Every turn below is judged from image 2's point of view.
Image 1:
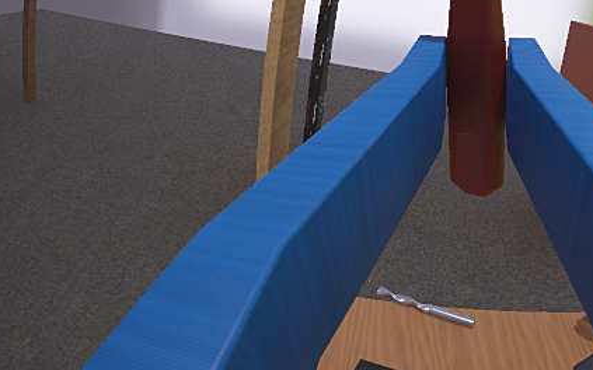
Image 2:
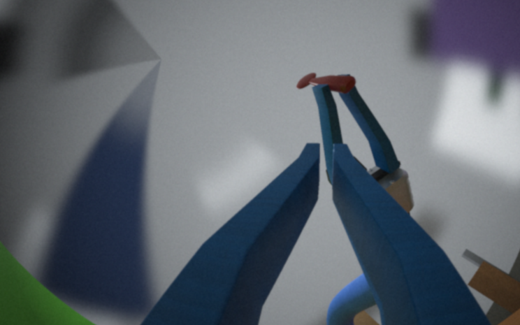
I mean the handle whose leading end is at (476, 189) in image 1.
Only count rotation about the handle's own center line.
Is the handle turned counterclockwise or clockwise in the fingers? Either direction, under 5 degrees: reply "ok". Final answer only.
Counterclockwise
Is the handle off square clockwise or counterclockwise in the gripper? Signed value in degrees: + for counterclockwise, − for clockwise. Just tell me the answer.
+20.1
